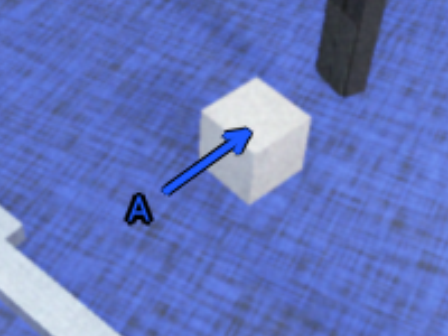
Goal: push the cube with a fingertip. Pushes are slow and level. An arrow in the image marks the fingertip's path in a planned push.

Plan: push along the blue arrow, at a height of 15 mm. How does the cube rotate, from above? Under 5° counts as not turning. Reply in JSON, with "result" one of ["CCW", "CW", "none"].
{"result": "CW"}
